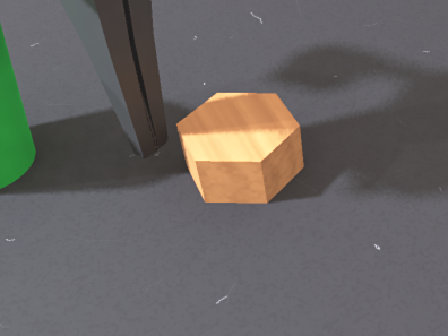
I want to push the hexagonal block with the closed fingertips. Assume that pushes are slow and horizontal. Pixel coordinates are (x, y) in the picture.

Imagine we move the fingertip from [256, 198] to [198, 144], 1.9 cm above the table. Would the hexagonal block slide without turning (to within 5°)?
No
